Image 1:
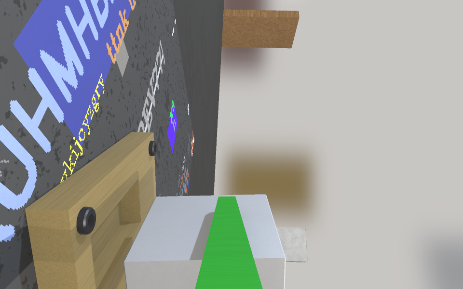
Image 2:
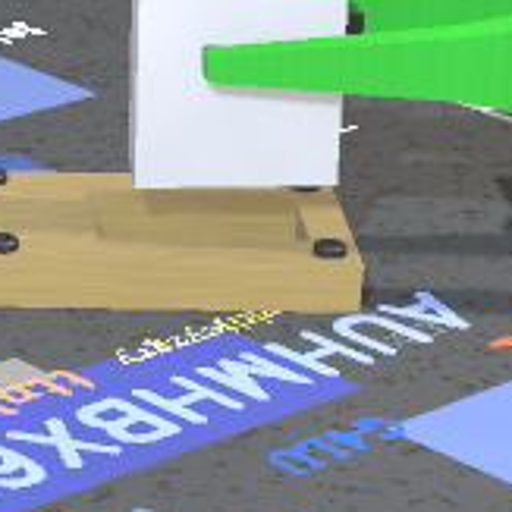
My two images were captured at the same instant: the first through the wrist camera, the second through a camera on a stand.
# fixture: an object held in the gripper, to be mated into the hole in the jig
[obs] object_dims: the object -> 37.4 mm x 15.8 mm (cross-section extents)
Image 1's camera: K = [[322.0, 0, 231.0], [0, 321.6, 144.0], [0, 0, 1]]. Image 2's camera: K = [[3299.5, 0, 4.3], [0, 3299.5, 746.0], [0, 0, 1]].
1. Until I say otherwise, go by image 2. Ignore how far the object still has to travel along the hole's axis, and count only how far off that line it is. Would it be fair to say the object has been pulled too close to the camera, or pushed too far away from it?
pushed
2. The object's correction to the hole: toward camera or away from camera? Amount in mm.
Toward camera, 3.4 mm.
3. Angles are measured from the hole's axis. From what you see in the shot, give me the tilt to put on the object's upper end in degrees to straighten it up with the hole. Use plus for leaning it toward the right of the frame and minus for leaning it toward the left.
2°
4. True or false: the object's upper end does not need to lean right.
false
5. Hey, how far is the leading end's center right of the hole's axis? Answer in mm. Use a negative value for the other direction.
+5.3
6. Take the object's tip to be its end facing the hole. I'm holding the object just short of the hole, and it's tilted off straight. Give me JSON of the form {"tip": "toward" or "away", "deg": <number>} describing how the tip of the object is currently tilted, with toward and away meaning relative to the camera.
{"tip": "away", "deg": 2}
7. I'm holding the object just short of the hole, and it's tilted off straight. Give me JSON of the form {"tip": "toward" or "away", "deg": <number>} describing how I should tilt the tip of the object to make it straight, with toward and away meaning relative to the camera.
{"tip": "toward", "deg": 2}
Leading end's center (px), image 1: (144, 246)
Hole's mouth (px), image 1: (121, 228)
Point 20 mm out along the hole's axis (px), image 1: (184, 230)
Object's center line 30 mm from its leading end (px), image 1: (244, 244)
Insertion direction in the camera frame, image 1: [-1.00, -0.03, 0.01]
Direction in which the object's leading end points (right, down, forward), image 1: [-1.00, 0.02, -0.02]
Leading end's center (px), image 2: (231, 172)
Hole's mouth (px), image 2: (199, 221)
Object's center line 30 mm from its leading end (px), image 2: (237, 16)
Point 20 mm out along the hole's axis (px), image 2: (207, 118)
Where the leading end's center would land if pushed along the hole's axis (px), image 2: (228, 217)
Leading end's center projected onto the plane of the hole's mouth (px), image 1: (115, 245)
